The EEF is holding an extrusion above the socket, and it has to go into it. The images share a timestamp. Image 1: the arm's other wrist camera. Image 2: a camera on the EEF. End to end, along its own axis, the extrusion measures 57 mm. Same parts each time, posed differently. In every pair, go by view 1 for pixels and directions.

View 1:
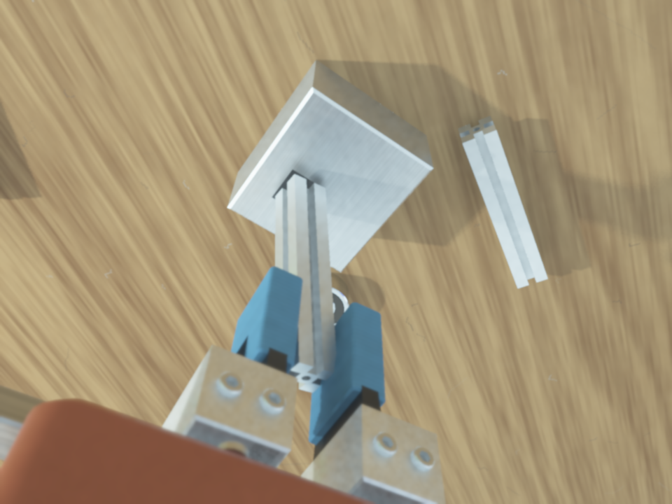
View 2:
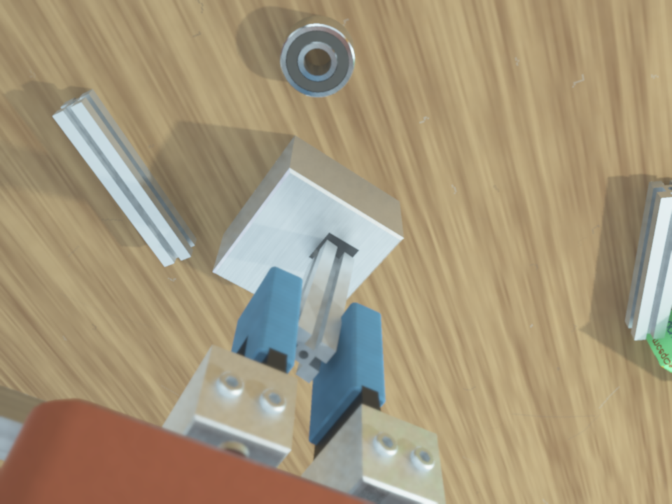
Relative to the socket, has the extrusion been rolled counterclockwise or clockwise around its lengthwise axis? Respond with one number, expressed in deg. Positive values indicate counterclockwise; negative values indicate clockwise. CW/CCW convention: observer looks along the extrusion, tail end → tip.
0

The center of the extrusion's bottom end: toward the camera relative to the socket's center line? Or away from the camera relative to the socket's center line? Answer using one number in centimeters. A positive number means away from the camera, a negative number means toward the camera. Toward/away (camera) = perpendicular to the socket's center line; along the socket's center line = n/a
-0.17

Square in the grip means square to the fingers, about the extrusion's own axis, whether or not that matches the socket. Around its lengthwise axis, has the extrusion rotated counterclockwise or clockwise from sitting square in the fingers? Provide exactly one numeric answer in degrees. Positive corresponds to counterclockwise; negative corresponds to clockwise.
-7

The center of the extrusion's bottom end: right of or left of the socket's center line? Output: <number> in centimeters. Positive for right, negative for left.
0.05

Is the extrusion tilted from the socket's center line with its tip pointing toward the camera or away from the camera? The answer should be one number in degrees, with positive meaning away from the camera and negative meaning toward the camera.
-15

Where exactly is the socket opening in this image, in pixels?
(298, 193)

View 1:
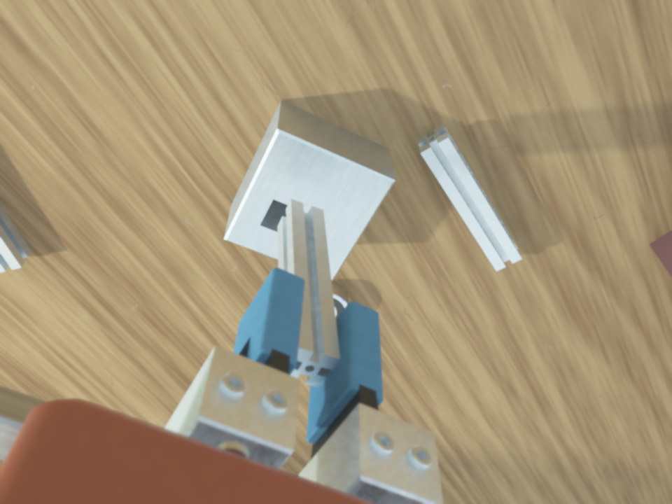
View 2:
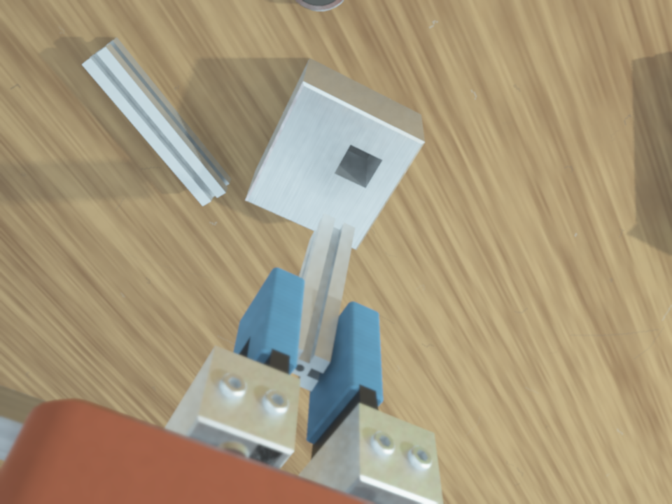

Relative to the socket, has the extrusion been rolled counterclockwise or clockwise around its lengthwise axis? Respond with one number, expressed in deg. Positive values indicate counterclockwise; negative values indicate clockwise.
2

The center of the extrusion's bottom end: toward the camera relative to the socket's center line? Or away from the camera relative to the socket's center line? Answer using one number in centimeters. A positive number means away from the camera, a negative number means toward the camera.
-1.30

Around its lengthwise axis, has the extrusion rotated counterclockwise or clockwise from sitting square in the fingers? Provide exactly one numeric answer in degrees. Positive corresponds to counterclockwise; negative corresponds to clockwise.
4

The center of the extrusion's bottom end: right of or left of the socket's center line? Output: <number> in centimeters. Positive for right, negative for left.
0.54

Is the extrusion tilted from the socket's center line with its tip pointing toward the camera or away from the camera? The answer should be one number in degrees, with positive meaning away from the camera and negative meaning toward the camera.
-1

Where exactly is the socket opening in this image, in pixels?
(282, 218)

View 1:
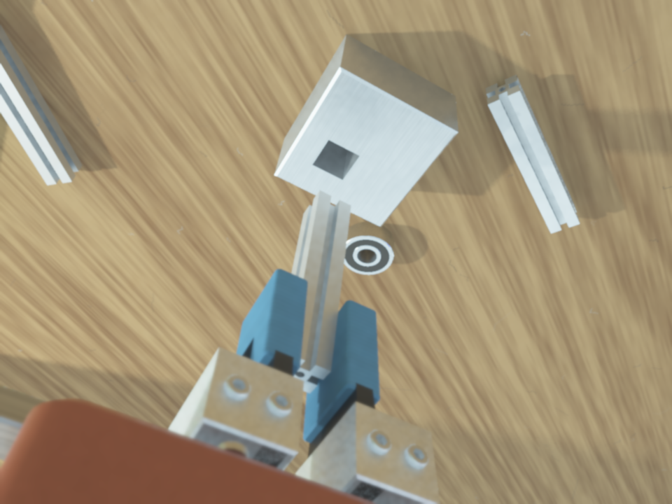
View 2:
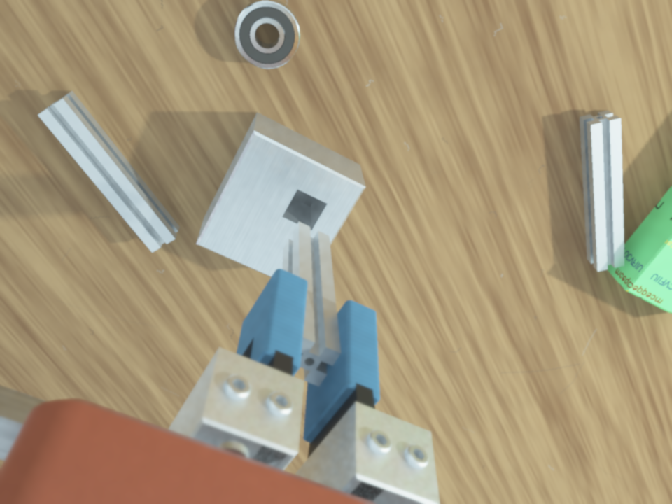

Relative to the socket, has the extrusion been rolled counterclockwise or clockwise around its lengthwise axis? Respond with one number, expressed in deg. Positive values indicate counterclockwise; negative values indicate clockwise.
0

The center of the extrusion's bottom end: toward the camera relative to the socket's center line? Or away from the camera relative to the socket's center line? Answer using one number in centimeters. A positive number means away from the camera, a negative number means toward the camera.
0.02

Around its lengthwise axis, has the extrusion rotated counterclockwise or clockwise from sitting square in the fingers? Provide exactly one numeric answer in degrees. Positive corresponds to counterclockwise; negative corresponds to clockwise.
0

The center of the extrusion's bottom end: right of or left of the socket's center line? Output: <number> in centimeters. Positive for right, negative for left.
-0.01

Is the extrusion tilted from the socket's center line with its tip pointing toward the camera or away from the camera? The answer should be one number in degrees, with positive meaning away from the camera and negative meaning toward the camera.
0

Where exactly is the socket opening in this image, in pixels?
(335, 160)

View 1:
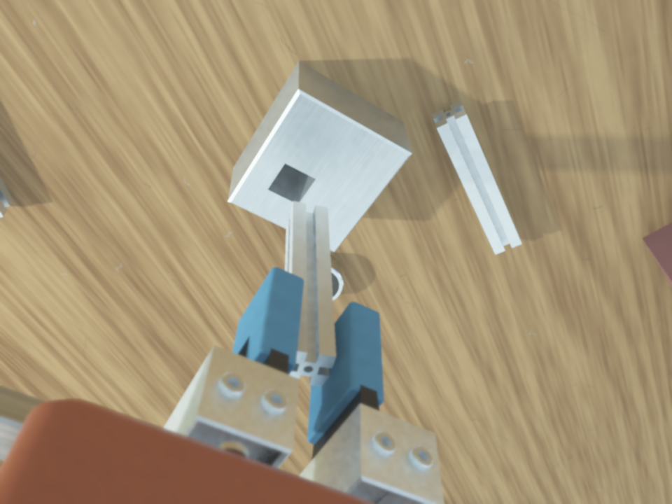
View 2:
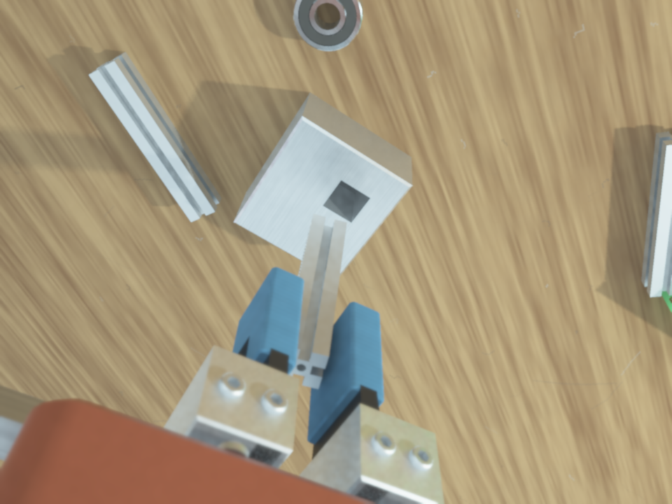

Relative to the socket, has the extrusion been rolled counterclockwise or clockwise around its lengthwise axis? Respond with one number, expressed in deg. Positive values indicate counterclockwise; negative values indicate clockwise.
18

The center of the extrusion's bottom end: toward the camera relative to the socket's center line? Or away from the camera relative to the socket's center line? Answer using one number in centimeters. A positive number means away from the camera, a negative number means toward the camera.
-0.03

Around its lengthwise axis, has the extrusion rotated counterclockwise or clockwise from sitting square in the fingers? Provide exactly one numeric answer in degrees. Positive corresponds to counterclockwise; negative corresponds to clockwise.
15

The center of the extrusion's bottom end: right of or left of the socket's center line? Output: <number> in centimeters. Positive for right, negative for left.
0.46

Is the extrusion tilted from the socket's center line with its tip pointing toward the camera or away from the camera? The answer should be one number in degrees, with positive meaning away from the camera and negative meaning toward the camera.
0

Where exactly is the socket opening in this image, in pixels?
(291, 184)

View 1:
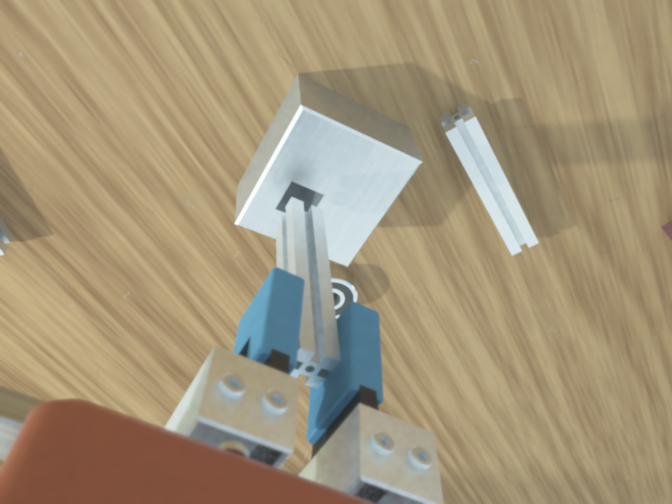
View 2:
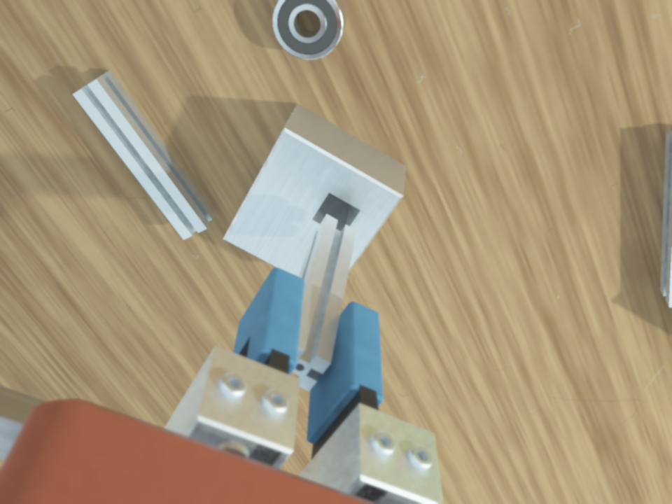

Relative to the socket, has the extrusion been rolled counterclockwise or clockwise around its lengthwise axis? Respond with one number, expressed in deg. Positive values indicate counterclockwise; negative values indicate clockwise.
0

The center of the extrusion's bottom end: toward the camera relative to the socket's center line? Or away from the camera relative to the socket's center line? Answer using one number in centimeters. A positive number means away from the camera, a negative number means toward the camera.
-0.15

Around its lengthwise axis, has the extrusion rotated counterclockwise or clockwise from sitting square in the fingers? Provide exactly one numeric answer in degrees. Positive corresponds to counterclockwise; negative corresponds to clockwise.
0

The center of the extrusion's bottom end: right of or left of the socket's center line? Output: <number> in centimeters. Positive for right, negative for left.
-0.04

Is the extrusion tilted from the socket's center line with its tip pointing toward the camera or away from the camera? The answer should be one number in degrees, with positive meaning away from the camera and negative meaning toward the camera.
0

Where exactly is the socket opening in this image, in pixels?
(299, 202)

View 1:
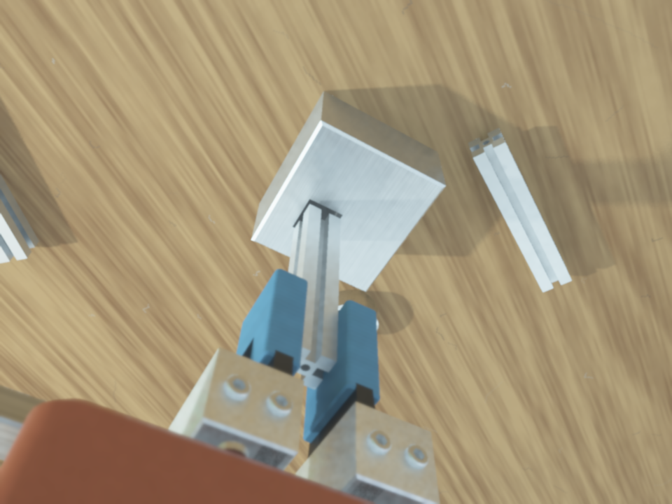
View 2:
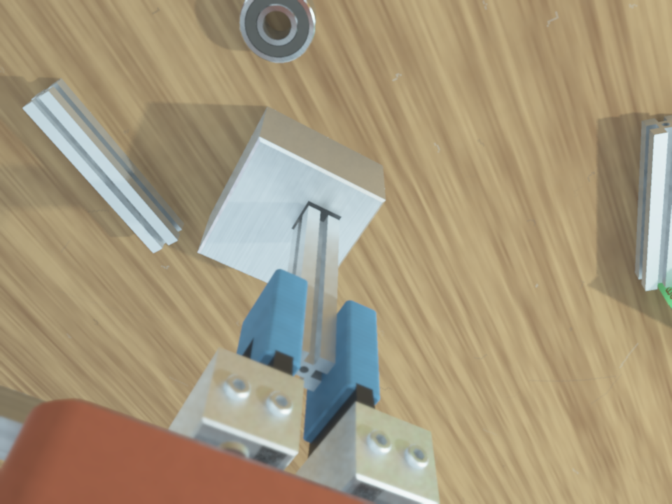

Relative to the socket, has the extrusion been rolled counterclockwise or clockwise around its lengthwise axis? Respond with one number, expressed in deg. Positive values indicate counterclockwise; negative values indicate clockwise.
0

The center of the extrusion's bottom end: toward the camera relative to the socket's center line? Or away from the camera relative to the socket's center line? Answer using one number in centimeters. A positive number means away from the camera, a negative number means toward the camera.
0.00

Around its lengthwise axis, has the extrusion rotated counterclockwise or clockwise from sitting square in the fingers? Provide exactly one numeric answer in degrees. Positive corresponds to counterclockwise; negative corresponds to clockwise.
0

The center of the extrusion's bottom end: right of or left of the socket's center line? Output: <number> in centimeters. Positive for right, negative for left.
0.00

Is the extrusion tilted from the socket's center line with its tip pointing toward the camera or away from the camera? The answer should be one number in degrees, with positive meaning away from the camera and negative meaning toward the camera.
0

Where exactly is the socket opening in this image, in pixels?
(317, 220)
